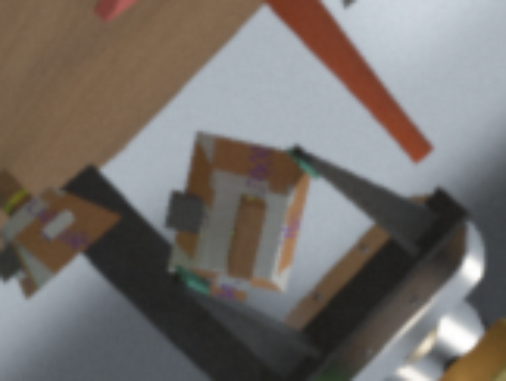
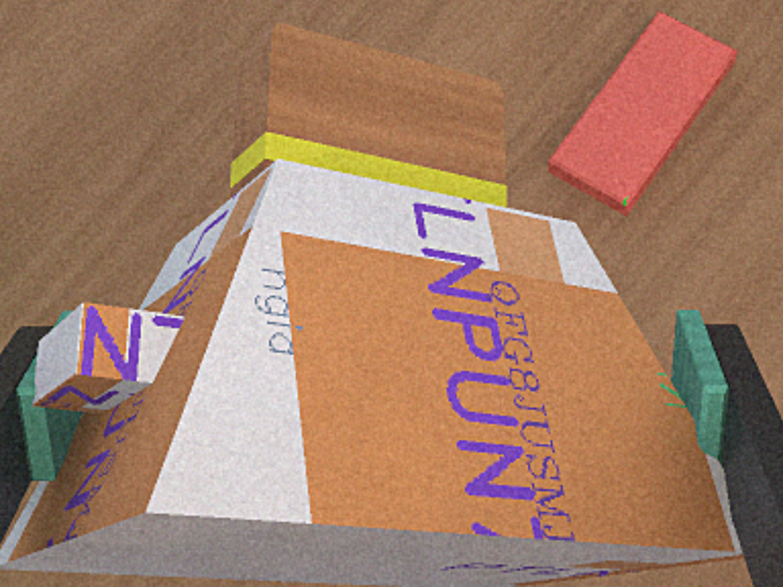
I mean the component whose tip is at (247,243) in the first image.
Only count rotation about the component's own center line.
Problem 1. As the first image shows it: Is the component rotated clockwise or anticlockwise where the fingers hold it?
Anticlockwise

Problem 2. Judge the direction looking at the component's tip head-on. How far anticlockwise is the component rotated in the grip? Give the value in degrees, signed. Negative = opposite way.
+31

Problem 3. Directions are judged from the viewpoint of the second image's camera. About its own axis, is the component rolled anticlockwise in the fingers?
No

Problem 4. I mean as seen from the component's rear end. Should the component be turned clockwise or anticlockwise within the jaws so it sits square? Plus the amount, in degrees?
Anticlockwise, 31 degrees
